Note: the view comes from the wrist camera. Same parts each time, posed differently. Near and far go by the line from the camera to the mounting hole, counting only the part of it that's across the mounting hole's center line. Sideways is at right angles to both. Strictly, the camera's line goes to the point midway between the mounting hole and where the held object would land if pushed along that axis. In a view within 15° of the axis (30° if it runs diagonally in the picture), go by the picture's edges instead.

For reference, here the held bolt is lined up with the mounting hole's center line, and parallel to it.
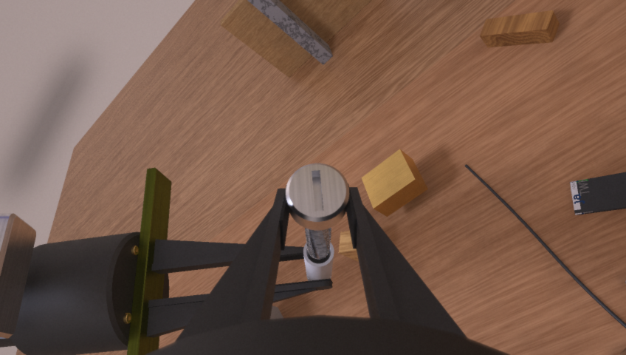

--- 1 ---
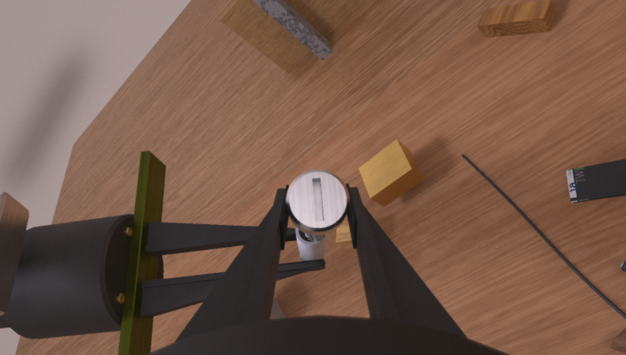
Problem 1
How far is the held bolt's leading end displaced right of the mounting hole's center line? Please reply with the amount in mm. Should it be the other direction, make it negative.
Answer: 2.1
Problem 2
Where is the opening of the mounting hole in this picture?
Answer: (310, 229)
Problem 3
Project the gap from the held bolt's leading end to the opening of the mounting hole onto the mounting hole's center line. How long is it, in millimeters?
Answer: 0.9 mm

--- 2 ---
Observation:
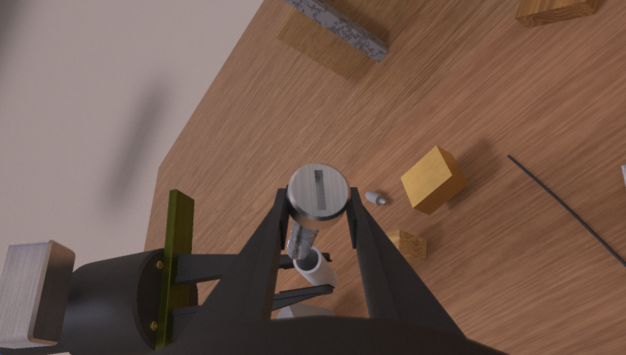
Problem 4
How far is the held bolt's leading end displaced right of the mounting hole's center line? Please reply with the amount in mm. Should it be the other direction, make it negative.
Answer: -0.1
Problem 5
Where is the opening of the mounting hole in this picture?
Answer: (307, 259)
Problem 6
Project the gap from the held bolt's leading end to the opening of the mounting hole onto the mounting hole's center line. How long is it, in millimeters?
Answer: 17.4 mm

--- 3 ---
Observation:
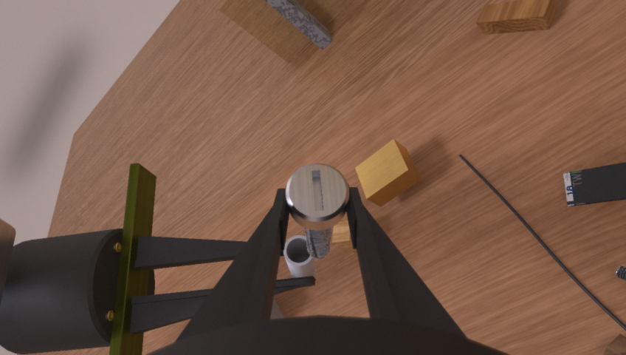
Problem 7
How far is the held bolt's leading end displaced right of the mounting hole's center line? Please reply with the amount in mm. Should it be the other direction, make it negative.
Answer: 8.7
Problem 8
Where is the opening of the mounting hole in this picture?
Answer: (298, 250)
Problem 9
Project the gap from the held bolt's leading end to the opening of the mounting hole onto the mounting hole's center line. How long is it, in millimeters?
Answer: Can't tell exactly when looking along the axis: roughly 0 to 11 mm. A look from the side would settle it.

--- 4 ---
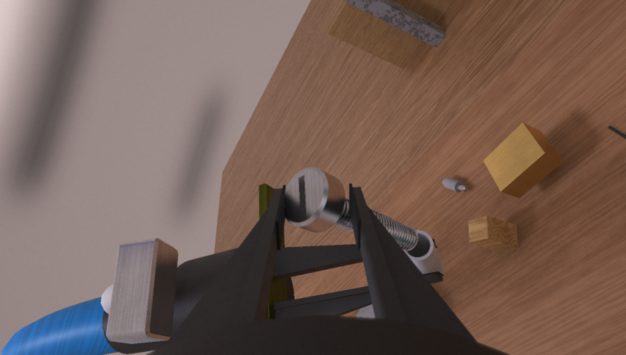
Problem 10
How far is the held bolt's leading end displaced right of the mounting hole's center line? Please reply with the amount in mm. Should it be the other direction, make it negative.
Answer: -2.2
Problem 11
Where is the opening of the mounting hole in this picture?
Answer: (417, 245)
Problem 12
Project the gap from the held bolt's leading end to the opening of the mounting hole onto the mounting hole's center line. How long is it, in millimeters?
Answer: 15.8 mm

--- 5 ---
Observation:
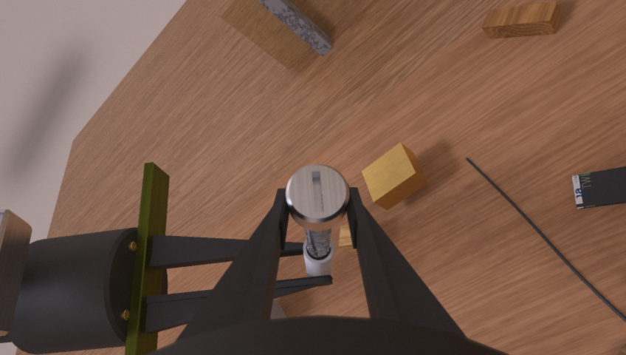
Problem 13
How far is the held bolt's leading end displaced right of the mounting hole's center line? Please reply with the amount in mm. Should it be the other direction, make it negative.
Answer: 0.0
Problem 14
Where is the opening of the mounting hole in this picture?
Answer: (318, 247)
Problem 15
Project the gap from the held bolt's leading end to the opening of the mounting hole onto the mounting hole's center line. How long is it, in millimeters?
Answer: Can't tell exactly when looking along the axis: roughly 0 to 9 mm. A look from the side would settle it.
